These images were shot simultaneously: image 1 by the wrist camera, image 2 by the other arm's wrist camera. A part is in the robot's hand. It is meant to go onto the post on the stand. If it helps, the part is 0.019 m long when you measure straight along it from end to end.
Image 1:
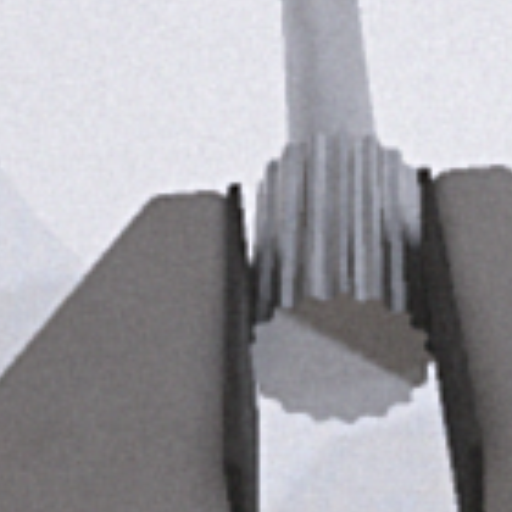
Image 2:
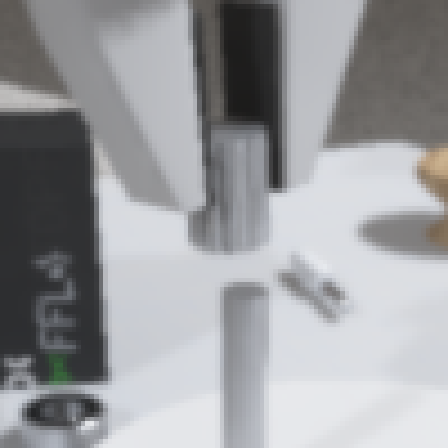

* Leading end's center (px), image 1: [339, 194]
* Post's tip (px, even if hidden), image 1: [335, 172]
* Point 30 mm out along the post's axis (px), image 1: [358, 427]
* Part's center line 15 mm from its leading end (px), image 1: [339, 321]
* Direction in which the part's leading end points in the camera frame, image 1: [0.02, -0.54, 0.84]
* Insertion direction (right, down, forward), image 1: [-0.05, -0.53, 0.85]
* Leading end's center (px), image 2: [229, 239]
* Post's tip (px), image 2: [244, 290]
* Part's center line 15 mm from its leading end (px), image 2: [225, 154]
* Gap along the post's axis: 0.008 m
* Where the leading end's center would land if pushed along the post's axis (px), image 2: [230, 283]
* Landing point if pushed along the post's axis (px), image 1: [333, 135]

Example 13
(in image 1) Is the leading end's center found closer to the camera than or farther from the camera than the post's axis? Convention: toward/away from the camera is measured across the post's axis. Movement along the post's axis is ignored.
Closer

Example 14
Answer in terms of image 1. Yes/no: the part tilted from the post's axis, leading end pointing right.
Yes

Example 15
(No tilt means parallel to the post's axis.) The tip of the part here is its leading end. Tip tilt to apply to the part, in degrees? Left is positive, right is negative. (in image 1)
+3.8°

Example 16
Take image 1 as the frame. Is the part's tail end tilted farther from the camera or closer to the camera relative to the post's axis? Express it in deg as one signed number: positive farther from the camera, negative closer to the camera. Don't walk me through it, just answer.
0.1

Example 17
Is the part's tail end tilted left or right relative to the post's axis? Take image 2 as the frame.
Left

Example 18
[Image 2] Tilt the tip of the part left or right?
Left
